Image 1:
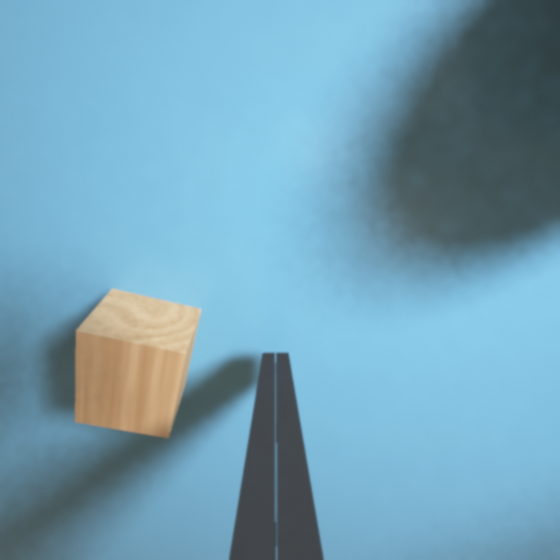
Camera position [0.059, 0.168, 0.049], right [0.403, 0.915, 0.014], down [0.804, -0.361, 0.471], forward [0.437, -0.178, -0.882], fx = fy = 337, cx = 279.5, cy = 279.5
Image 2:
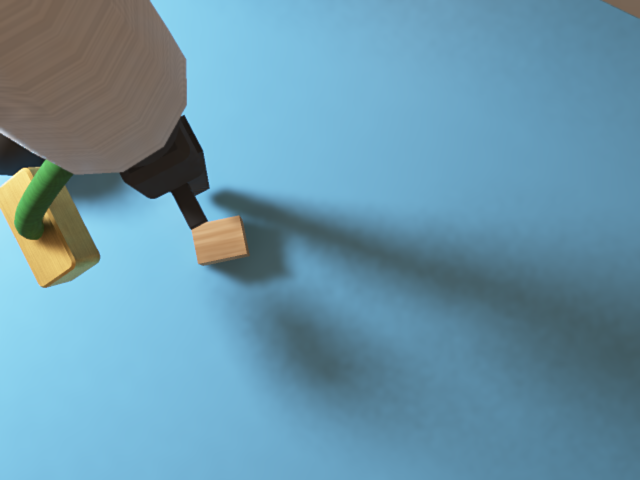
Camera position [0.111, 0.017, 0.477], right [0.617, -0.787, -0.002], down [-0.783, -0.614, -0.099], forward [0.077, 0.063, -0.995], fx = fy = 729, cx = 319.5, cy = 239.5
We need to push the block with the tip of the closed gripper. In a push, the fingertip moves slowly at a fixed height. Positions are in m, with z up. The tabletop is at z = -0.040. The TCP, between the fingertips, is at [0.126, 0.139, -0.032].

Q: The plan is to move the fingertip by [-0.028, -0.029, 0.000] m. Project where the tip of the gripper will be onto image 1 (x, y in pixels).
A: [144, 329]

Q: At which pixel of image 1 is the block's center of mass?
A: [140, 363]

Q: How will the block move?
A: It slides, and turns counterclockwise by about 35° (seen from above).
